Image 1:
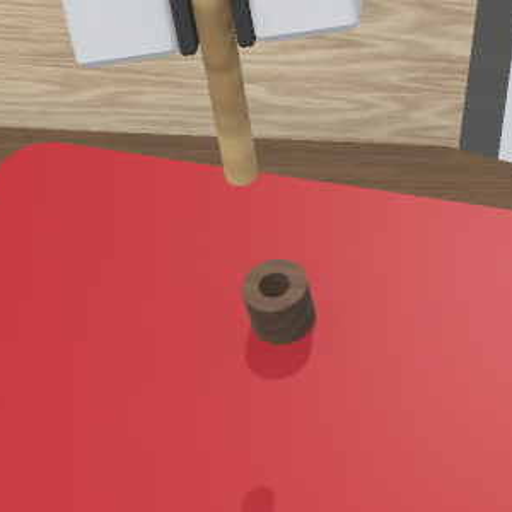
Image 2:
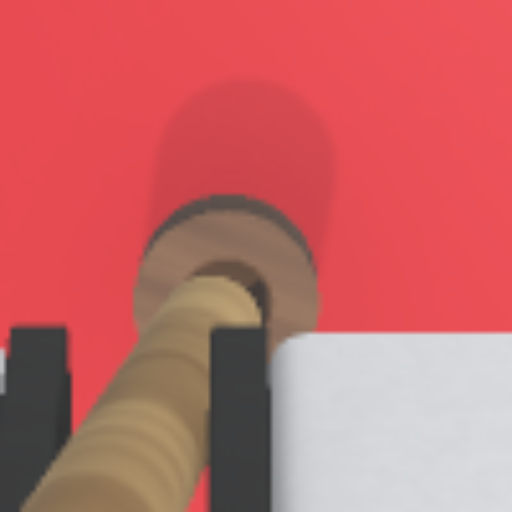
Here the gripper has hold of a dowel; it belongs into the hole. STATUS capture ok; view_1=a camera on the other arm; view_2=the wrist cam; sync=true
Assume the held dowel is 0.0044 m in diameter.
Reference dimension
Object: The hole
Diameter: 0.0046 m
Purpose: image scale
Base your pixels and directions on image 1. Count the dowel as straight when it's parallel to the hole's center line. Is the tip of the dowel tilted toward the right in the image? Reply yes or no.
no
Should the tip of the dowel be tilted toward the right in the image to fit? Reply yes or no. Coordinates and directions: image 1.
yes
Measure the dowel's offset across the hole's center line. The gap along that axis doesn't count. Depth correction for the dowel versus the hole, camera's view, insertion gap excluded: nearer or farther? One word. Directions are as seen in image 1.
farther
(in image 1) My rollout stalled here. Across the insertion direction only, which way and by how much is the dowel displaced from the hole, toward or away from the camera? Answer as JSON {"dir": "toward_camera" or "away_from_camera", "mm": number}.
{"dir": "toward_camera", "mm": 3.0}
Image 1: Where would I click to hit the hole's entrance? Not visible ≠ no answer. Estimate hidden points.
(274, 284)
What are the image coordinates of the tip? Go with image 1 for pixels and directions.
(241, 174)
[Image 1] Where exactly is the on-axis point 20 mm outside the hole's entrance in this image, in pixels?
(248, 192)
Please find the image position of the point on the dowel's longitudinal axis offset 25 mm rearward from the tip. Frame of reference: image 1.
(215, 28)
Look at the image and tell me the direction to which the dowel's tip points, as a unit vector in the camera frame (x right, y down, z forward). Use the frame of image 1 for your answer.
[0.09, 0.54, 0.84]
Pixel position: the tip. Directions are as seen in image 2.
(210, 325)
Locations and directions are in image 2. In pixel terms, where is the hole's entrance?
(226, 304)
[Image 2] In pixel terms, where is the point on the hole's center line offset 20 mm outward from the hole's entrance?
(221, 367)
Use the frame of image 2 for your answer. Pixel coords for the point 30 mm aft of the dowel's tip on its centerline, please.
(133, 465)
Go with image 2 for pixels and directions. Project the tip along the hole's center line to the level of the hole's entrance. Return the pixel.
(218, 247)
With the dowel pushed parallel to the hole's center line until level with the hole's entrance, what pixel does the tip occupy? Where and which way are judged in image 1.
(277, 300)
